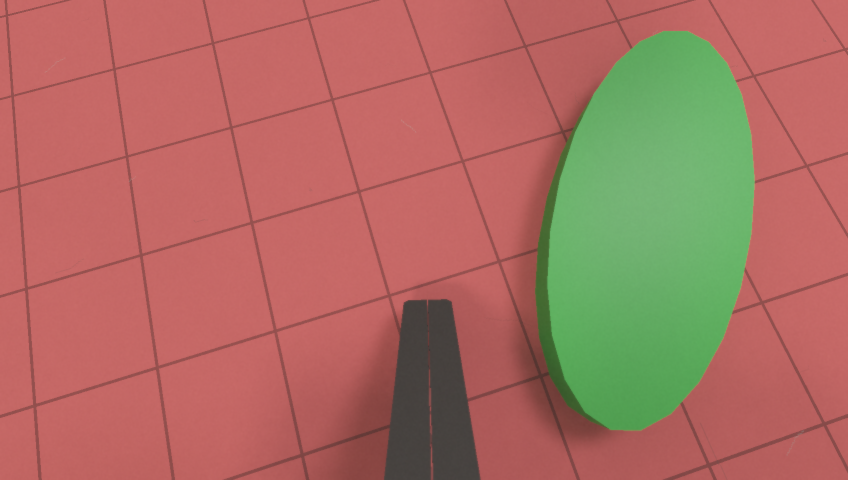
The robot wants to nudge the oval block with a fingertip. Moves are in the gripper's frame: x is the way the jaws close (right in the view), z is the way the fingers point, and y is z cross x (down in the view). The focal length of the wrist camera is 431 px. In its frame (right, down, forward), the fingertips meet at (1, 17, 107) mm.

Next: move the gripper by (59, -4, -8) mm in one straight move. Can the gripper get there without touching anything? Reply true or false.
false

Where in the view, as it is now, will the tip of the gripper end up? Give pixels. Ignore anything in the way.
(685, 312)

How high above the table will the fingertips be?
13 mm

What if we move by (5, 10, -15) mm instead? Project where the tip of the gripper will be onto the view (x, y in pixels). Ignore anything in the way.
(452, 382)

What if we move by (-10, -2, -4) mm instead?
(383, 315)
